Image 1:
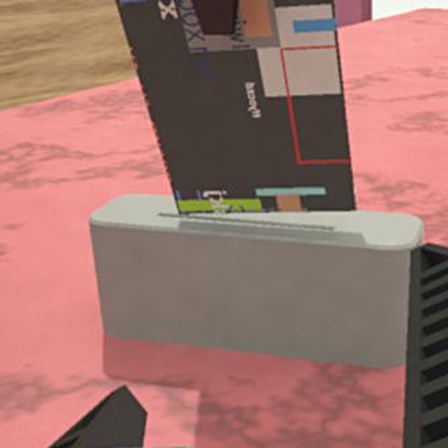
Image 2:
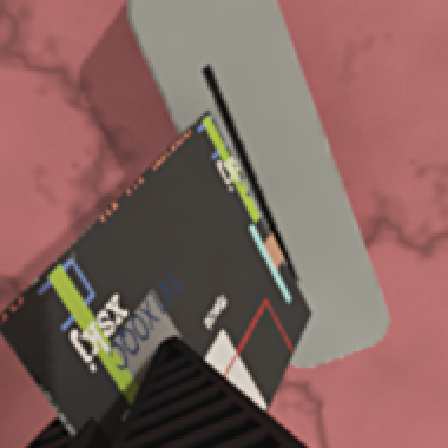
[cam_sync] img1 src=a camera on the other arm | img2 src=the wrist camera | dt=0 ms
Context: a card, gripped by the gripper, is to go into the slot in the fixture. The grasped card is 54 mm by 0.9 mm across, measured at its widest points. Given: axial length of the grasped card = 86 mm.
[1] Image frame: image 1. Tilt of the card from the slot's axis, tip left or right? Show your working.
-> Tip at [266, 212]
50 mm back along its center line: [233, 54]
If it were straight, that would be at [260, 34]
The difference has a component of 27.3 px left
At about 3.84 px/mm, that's 27.3 / 3.84 = 7.1 mm
Its back end leans asin(7.1 / 50) = 8° that way, so its tip points right
=> Right
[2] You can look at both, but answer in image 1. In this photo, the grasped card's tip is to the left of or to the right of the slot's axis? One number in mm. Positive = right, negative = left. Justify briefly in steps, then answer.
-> Tip at [266, 212], slot at [244, 221]
Gap along the axis ≈ 3.6 mm
Pushed straight in, it lands at [266, 223]
Its miss has a component of 22.3 px right
Scale that way ≈ 3.34 px/mm
Offset = 22.3 / 3.34 = 6.7 mm
=> +6.7
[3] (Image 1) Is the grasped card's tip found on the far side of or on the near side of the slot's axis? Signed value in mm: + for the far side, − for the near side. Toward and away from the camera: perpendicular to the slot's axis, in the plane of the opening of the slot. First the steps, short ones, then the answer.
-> Image 1: tip at [266, 212], slot at [244, 221]
Image 2: tip at [262, 217], slot at [253, 182]
Let g be the gap along the axis, d the offset away from image 1's camera, and s the offset to the right in image 1
s ≈ 6.7 mm
In image 1 it looks 2.3 mm out along the axis: 0.94 g + 0.33 d = 2.3
In image 2 it looks 1.2 mm across the axis (right is positive): 0.82 d + 0.57 s = 1.2
Solving: g = 3.6 mm, d = -3.2 mm
=> -3.2
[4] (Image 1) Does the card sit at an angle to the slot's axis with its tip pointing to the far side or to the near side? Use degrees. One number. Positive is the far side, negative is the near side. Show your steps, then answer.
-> If it were straight, the card would be seen about 71° from end-on
It's seen about 54° from end-on
Its back end leans 71 - 54 = 17° to the near side, so its tip points to the far side
=> +17
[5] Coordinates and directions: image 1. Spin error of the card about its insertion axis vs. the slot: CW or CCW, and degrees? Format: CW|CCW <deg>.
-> CCW 5
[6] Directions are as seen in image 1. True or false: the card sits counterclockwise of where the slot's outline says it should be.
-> True.
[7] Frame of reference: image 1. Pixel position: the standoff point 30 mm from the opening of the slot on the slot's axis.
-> [239, 120]
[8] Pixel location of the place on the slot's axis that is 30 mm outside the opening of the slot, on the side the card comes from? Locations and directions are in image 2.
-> [258, 232]
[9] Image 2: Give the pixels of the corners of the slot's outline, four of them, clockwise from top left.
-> [201, 71], [210, 67], [298, 280], [290, 283]
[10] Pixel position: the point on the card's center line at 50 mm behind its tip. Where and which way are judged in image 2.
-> [184, 336]
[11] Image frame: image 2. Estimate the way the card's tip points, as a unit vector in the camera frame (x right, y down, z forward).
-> [0.35, -0.56, 0.75]
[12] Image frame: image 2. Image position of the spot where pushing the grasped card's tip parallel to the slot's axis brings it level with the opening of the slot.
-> [261, 212]
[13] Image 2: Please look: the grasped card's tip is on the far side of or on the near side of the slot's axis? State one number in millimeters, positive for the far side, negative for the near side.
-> +7.3
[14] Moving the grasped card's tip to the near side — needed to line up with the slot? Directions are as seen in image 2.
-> Yes
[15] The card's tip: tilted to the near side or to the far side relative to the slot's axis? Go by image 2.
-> Near side
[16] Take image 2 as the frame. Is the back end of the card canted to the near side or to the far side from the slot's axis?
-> Far side
